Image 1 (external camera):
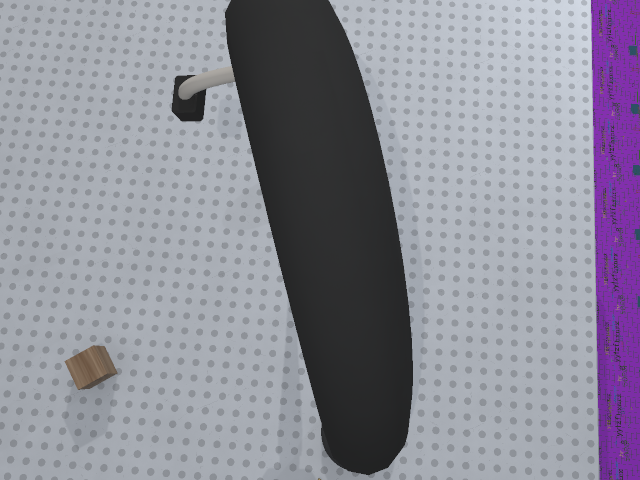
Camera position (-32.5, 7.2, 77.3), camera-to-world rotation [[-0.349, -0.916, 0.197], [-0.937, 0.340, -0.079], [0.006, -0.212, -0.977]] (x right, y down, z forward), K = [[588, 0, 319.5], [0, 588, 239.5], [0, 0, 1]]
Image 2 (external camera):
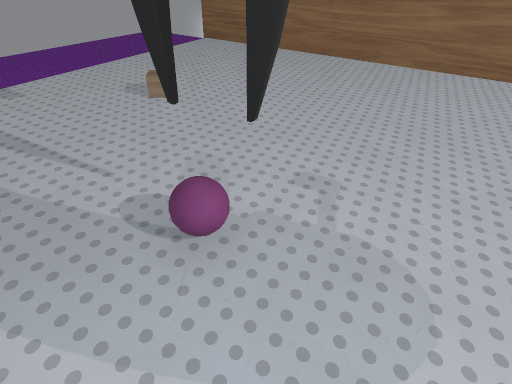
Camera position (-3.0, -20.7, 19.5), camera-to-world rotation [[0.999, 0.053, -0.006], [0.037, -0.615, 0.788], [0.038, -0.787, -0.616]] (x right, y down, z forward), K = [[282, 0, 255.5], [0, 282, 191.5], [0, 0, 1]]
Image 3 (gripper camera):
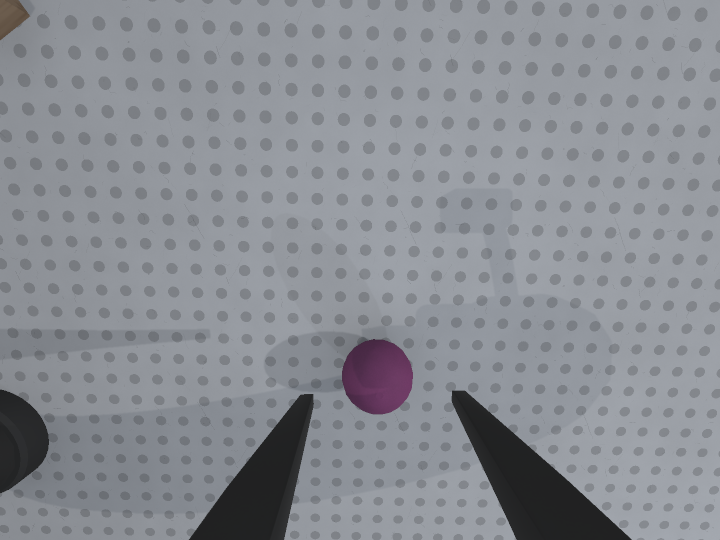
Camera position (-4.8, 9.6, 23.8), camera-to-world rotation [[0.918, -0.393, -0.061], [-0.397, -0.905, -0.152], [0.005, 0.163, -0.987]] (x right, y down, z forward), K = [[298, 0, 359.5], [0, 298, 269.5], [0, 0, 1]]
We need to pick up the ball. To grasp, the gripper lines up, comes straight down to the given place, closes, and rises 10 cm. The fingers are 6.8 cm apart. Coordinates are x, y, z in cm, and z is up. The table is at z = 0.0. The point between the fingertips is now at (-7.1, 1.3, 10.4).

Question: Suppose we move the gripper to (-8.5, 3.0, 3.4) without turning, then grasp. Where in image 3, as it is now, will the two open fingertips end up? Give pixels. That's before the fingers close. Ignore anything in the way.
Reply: (300, 329) and (395, 327)

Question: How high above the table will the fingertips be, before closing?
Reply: 3.4 cm

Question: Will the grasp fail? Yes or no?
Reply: Yes

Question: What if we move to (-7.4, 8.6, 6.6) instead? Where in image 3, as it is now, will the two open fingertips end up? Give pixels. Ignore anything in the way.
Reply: (265, 256) and (383, 253)

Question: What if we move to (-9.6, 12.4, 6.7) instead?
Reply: (201, 211) and (321, 208)

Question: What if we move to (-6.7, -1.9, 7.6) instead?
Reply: (348, 413) and (461, 410)

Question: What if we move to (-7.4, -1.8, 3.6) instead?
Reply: (341, 380) and (434, 378)
